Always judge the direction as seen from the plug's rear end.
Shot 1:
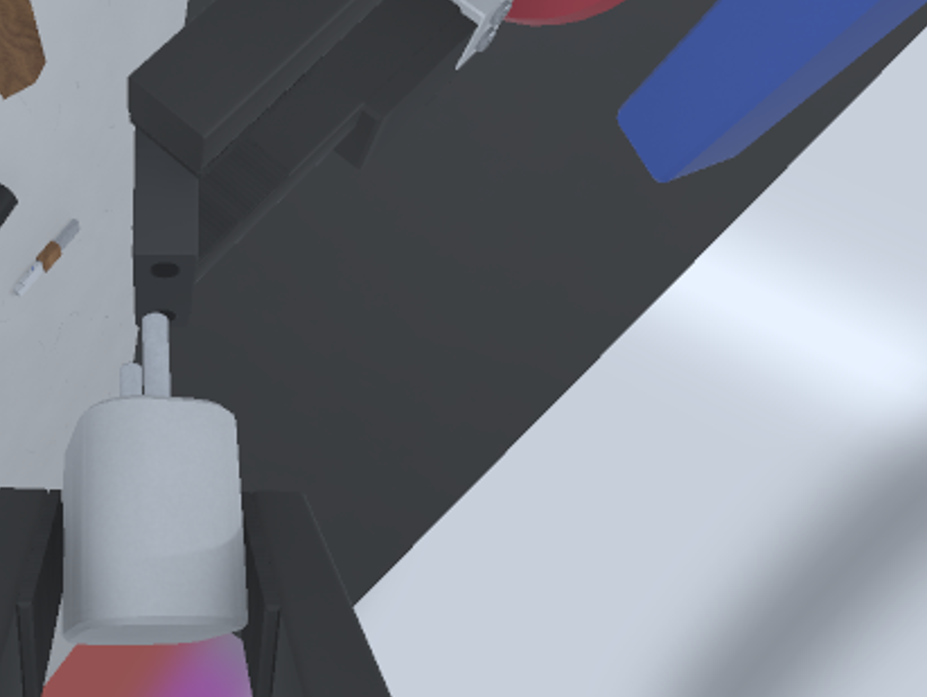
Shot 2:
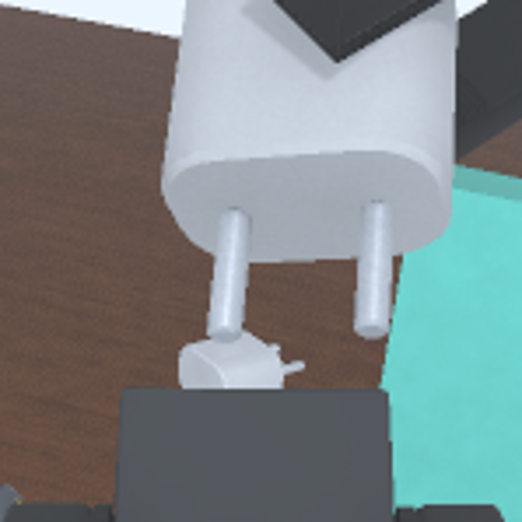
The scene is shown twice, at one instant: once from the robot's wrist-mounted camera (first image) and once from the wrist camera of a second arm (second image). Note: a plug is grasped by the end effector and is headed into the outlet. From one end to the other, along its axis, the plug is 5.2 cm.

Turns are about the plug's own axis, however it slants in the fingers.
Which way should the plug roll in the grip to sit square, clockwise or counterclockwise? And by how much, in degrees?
13.8° counterclockwise
